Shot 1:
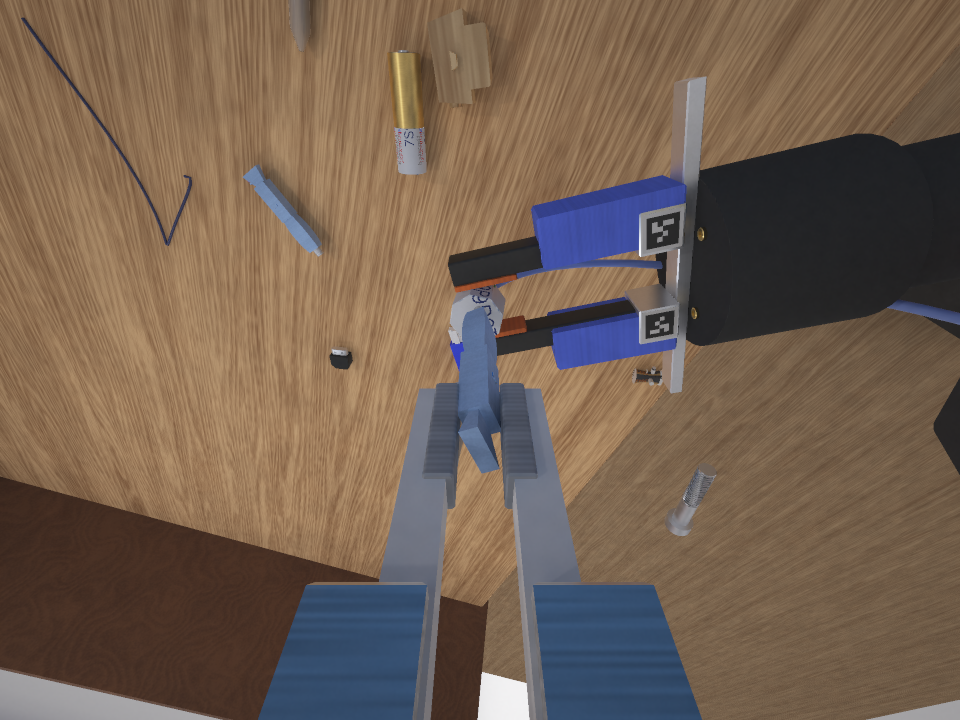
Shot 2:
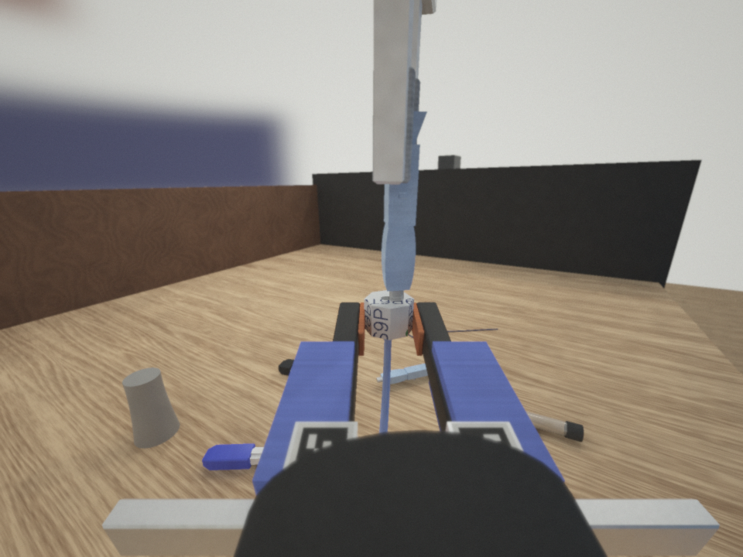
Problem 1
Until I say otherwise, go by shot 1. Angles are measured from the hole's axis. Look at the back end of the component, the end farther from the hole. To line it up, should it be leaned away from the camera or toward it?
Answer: Away
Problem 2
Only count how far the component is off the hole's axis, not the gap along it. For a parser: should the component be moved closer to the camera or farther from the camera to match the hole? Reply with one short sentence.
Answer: It should be moved farther from the camera.
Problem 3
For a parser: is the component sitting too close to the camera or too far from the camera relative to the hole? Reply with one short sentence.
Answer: It is too close to the camera.
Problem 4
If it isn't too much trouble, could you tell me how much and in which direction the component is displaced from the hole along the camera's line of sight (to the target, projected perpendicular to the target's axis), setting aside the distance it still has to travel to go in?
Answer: 4.2 mm toward the camera
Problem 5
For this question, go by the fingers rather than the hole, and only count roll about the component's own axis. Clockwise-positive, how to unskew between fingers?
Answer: +21.0°
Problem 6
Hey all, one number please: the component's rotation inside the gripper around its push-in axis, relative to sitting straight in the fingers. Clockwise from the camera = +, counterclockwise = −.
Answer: -21.0°
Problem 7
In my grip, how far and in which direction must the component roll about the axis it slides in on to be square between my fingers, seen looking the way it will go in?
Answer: 21.0° clockwise
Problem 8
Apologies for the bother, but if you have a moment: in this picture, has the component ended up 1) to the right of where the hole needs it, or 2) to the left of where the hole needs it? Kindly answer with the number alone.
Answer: 1
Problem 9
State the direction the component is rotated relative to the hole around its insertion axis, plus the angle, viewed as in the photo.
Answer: counterclockwise, 8.1°
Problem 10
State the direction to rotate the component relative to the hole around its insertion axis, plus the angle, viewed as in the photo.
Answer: clockwise, 8.1°
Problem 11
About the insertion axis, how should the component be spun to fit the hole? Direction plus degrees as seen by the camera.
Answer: CW 8.1°
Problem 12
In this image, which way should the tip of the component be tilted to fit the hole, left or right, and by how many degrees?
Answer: Right, 6.4 degrees
